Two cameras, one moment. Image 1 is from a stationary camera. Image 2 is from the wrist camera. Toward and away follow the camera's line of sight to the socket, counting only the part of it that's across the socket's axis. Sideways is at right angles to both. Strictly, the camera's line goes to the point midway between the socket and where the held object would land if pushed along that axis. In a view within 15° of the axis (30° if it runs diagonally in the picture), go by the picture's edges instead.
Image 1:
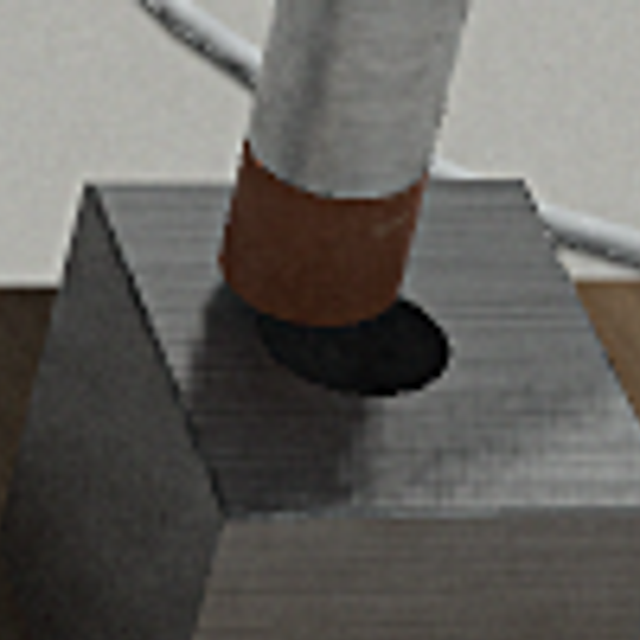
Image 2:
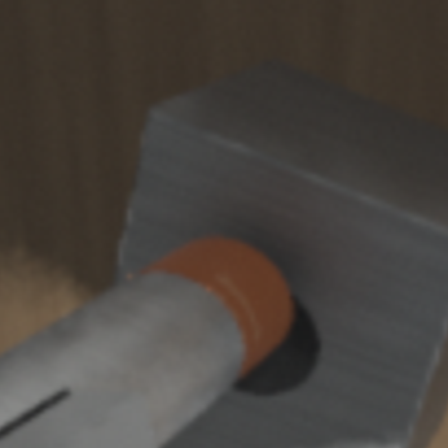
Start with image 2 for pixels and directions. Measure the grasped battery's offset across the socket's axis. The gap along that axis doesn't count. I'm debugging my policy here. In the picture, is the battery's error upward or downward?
Upward
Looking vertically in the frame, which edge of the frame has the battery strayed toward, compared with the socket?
The top edge
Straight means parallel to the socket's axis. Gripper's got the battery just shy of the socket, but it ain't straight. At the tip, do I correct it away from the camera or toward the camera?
Away
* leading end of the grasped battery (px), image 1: [309, 273]
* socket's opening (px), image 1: [353, 337]
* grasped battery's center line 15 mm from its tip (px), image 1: [346, 114]
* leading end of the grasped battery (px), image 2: [230, 297]
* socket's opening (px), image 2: [253, 336]
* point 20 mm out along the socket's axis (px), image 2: [175, 409]
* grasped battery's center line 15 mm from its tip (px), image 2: [160, 347]
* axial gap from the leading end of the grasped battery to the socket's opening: 3 mm
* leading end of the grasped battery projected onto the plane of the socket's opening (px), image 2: [239, 290]
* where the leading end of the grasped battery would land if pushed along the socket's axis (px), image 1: [302, 299]
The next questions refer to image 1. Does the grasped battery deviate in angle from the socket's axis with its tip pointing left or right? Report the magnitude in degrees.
right, 2.0 degrees
